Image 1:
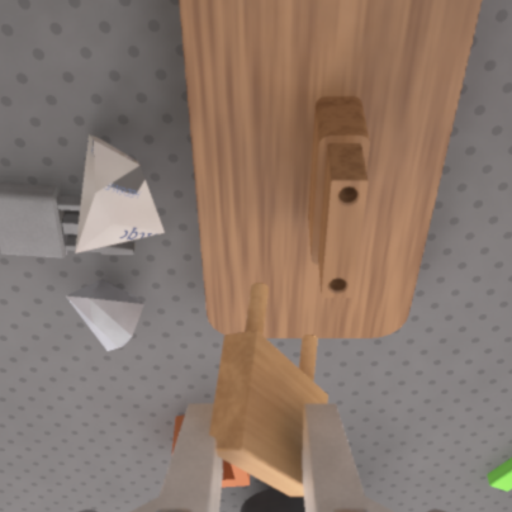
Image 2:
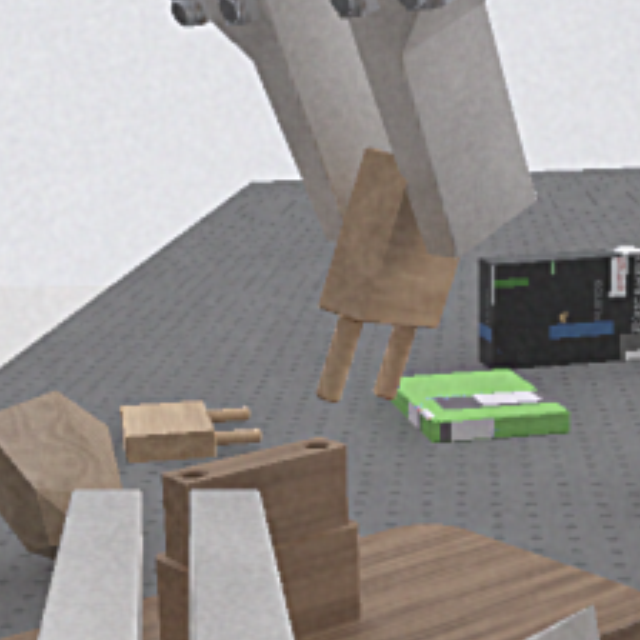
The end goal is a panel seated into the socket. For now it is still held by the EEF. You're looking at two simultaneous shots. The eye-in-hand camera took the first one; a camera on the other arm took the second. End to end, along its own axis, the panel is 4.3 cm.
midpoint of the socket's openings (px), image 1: (342, 243)
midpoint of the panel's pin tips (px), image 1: (286, 312)
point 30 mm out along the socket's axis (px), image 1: (353, 329)
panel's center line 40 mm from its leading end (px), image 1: (269, 465)
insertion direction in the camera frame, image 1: [0.00, -0.76, 0.64]
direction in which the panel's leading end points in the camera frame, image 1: [0.12, -0.92, 0.38]
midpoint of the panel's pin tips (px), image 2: (356, 398)
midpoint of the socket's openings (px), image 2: (256, 459)
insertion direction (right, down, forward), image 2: [0.05, 0.96, 0.26]
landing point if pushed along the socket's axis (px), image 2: (357, 461)
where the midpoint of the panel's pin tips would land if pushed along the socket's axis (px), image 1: (285, 281)
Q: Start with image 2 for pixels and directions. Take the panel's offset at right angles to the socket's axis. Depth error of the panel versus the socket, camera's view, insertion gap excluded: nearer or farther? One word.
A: nearer
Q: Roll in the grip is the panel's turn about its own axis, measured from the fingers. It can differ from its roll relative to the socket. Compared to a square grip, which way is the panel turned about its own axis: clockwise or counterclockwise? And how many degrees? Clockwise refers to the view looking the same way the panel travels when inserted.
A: counterclockwise, 29 degrees
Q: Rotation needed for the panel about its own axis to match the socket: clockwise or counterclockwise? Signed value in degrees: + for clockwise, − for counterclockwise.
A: +28
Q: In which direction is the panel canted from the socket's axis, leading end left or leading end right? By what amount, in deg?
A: left, 18 degrees
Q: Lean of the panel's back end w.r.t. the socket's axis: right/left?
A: right
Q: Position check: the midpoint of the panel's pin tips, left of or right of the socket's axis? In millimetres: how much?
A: right, 19 mm
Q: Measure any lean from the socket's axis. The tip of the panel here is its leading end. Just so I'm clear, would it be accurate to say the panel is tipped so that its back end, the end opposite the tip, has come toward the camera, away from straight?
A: No
